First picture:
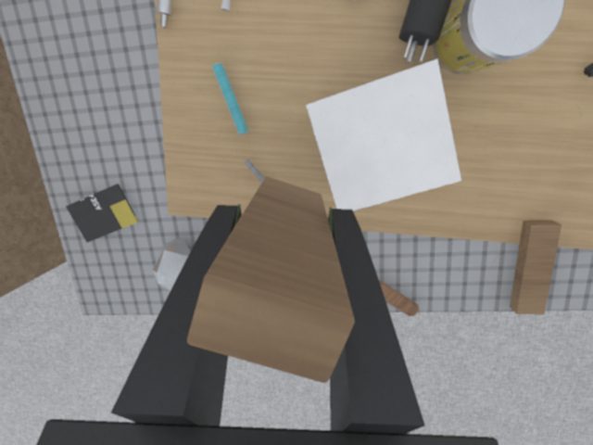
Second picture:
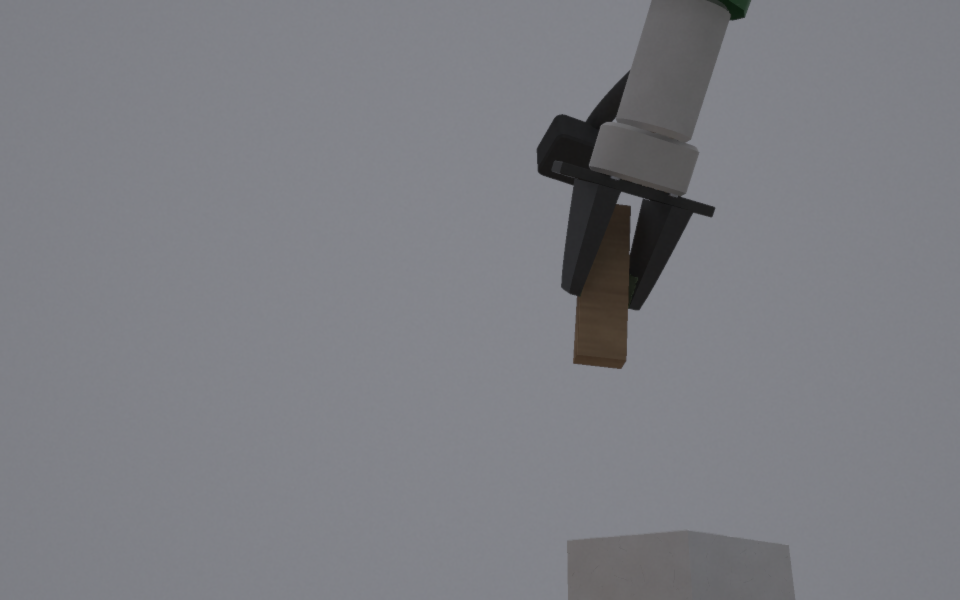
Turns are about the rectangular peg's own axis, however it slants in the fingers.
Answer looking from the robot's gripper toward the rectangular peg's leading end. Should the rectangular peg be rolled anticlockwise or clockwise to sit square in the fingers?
anticlockwise
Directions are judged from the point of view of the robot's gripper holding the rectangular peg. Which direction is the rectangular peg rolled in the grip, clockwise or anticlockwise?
clockwise
